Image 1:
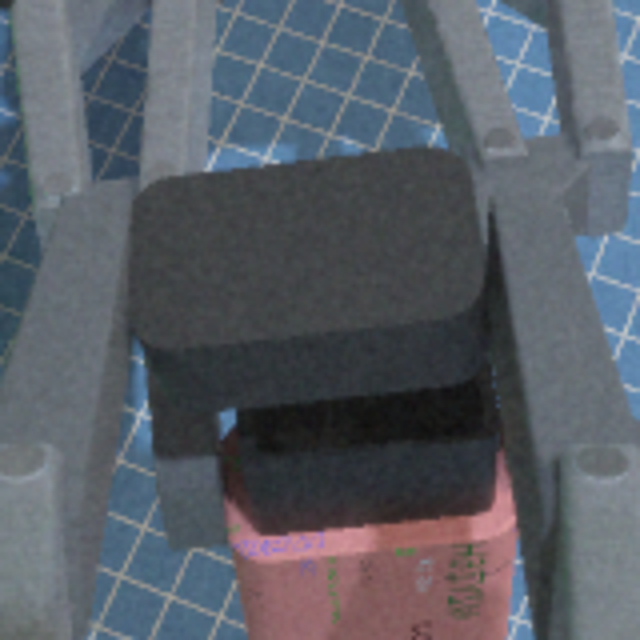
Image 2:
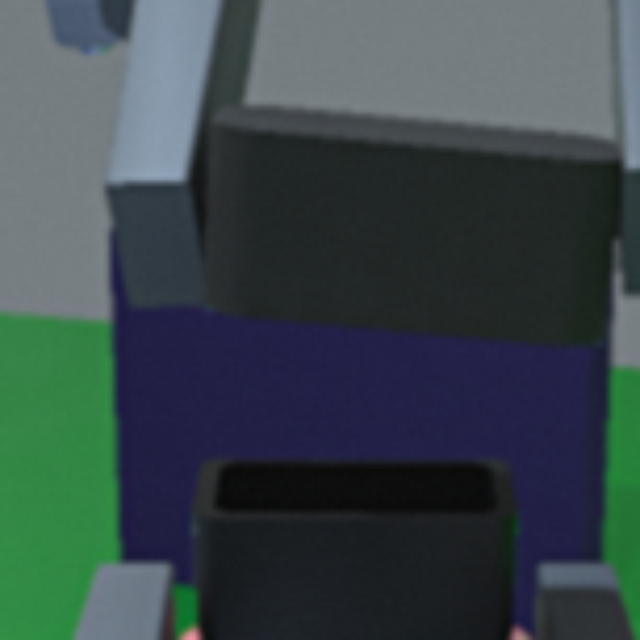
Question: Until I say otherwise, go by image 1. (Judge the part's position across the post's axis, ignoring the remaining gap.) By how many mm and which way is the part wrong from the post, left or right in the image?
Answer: 4.6 mm left

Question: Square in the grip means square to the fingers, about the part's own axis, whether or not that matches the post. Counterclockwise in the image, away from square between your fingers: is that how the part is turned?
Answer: Yes

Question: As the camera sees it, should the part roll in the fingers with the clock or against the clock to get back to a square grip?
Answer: with the clock

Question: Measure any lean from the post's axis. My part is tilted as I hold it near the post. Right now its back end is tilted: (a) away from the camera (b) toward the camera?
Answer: b

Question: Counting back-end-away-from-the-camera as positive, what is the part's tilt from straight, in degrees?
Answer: -6 degrees

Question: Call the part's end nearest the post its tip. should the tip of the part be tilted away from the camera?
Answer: no

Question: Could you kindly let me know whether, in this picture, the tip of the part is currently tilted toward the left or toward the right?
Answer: The tip is tilted toward the right.

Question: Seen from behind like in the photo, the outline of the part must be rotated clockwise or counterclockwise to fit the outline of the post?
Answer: counterclockwise

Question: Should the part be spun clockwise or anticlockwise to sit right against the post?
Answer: anticlockwise

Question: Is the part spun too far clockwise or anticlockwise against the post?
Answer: clockwise
